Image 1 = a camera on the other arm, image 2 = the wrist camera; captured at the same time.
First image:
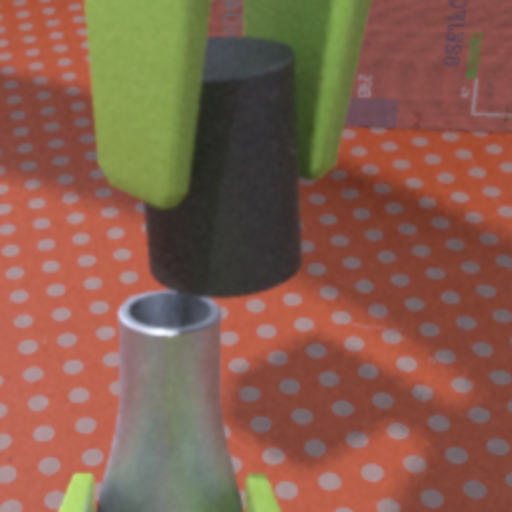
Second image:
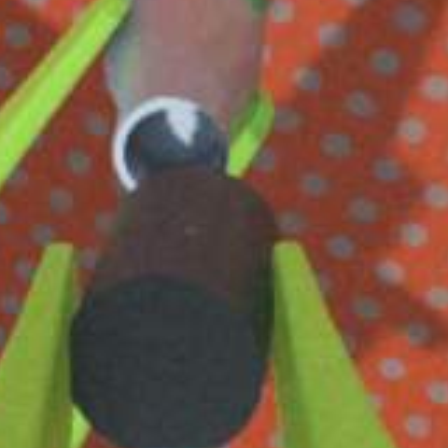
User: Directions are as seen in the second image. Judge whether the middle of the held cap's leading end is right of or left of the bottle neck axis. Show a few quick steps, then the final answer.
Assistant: Leading end at (196,246), bottle neck at (170,153)
Gap along the axis ≈ 6.8 mm
Pushed straight on, it lands at (199,215)
Its miss has a component of 34.4 px right
Scale that way ≈ 10.42 px/mm
Offset = 34.4 / 10.42 = 3.3 mm
Answer: Right

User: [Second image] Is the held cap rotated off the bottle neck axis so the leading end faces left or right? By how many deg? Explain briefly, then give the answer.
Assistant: Leading end at (196,246)
20 mm back along its center line: (167,352)
If it were straight, that would be at (188,353)
The difference has a component of 21.1 px left
At about 12.39 px/mm, that's 21.1 / 12.39 = 1.7 mm
Its back end leans asin(1.7 / 20) = 5° that way, so its leading end points right
Answer: Right, 5 deg

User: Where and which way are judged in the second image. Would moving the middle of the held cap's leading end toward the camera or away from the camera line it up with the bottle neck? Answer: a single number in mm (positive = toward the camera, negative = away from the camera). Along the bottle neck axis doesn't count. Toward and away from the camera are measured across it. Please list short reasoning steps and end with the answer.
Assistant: The second image: leading end at (196,246), bottle neck at (170,153)
The first image: leading end at (225,264), bottle neck at (169,310)
Let g be the gap along the axis, d the offset away from the second image's camera, and s the offset to the right in the second image
s ≈ 3.3 mm
In the second image it looks 8.0 mm out along the axis: 0.38 g + 0.92 d - 0.02 s = 8.0
In the first image it looks 4.8 mm out along the axis: 0.91 g - 0.36 d + 0.21 s = 4.8
Solving: g = 6.9 mm, d = 5.9 mm
Answer: +5.9
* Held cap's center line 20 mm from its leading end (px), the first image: (214,83)
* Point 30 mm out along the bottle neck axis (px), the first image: (169,42)
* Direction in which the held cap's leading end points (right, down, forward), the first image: [0.07, 0.93, 0.35]
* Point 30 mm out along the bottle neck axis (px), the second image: (151,300)
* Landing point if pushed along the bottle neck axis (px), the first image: (224,323)
